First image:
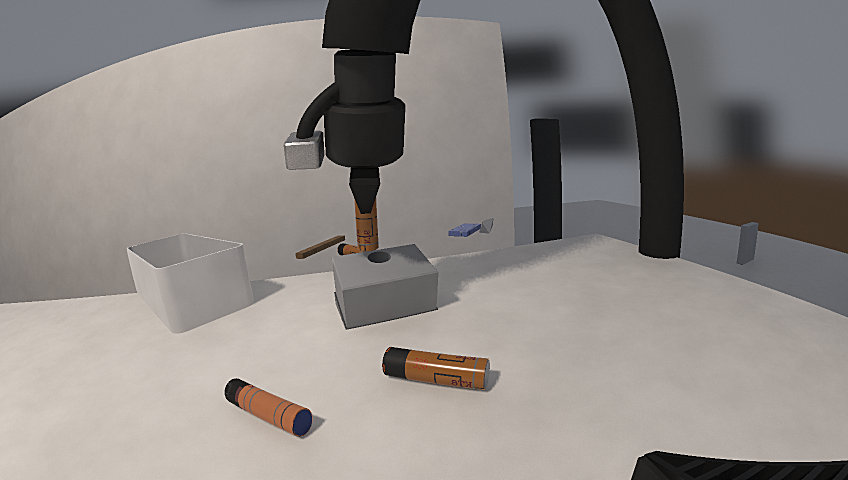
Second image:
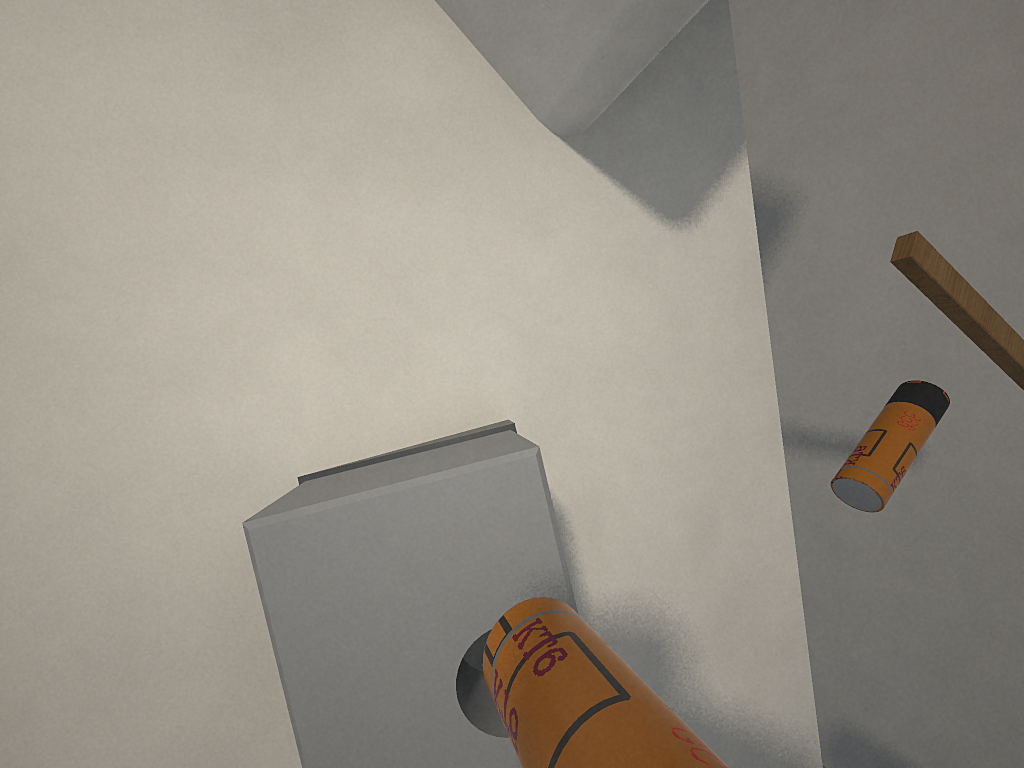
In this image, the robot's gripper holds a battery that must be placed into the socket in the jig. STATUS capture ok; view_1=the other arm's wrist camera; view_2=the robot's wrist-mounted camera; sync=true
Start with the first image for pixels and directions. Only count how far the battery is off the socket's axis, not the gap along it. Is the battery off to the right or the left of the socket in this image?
The left
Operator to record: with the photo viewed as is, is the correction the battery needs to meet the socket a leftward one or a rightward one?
Rightward
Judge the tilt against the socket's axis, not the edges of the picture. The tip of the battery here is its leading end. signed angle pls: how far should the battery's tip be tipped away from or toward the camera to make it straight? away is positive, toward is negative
+9°
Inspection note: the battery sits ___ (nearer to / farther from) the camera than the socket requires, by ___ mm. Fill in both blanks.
Farther from, 3.0 mm
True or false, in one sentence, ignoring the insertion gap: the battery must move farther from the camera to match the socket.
False, it must not move farther from the camera.
